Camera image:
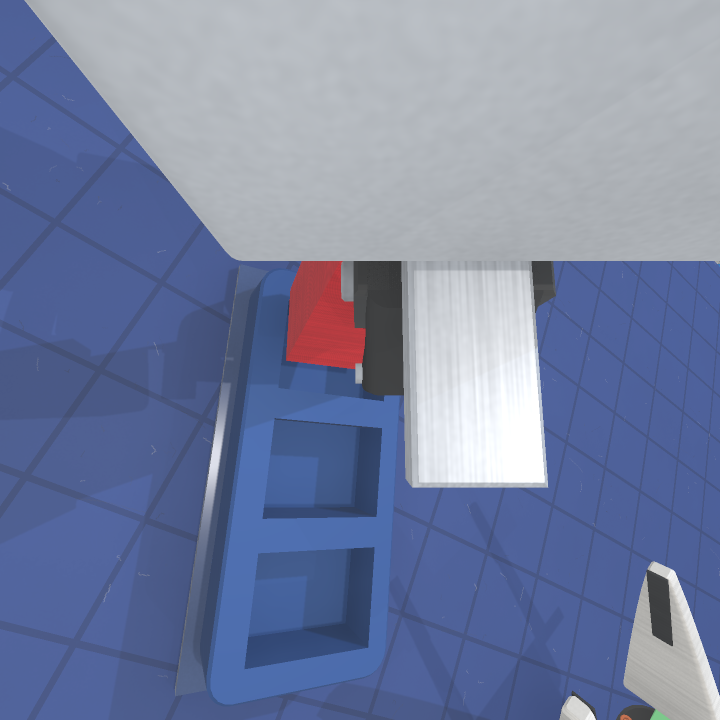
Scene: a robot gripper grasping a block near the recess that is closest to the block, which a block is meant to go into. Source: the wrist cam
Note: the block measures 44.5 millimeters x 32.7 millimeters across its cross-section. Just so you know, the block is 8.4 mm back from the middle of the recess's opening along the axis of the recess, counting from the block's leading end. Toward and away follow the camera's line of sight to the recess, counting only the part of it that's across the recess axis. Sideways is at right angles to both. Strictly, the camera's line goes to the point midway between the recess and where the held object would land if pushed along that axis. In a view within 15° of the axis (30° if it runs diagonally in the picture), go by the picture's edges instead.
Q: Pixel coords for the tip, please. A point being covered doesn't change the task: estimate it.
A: (340, 332)
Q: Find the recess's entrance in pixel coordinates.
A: (338, 352)
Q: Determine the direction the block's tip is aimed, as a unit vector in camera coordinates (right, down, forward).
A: [-0.36, 0.39, 0.85]
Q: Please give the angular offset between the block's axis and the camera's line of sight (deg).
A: 32°
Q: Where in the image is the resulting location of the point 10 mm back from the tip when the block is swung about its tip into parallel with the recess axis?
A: (350, 327)
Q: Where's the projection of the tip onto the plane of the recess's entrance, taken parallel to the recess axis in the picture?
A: (332, 336)
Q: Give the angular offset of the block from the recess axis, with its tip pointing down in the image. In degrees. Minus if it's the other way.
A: 15
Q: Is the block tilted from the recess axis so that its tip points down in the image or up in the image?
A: Down
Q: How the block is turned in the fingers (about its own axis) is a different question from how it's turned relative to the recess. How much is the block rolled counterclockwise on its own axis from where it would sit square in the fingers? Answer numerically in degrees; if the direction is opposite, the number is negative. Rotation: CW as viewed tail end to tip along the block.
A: -5
